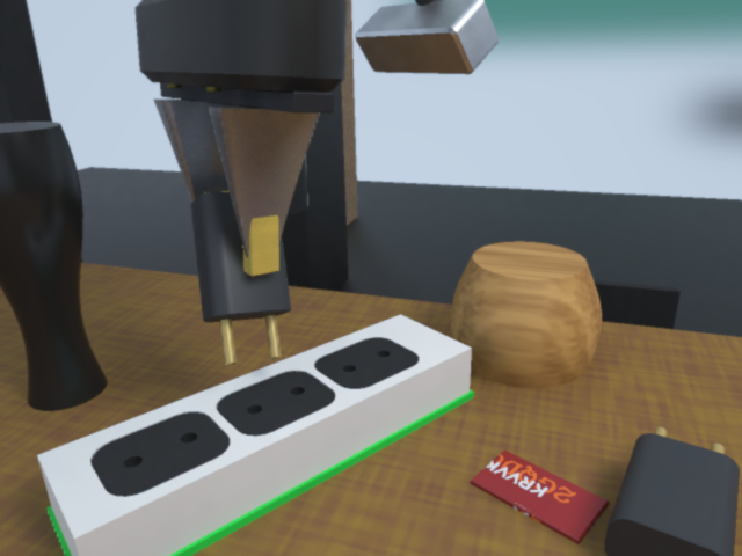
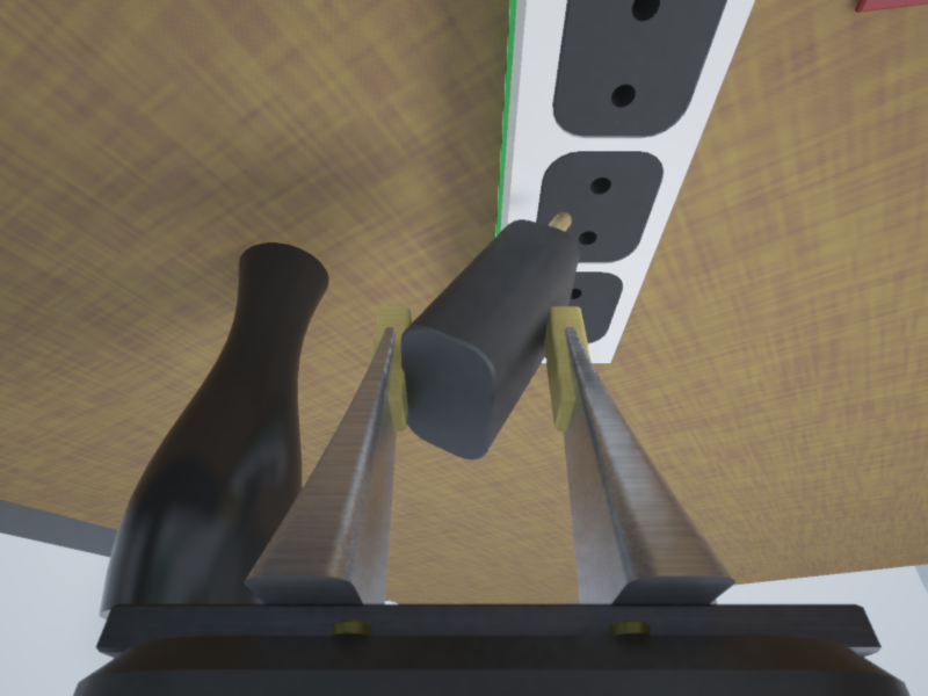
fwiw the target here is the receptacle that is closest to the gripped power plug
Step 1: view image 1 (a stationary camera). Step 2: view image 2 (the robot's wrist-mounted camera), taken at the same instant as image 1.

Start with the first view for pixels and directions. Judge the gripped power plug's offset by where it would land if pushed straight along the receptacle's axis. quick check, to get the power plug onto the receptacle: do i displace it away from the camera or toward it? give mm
toward the camera, 9 mm
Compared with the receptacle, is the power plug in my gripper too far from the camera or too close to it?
It's too far from the camera.
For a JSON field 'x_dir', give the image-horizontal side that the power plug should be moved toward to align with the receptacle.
right
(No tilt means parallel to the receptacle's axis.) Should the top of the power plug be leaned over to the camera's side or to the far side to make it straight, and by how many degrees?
To the camera's side, 31 degrees.
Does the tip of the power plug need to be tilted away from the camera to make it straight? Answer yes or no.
yes
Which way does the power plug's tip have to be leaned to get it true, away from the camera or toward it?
Away
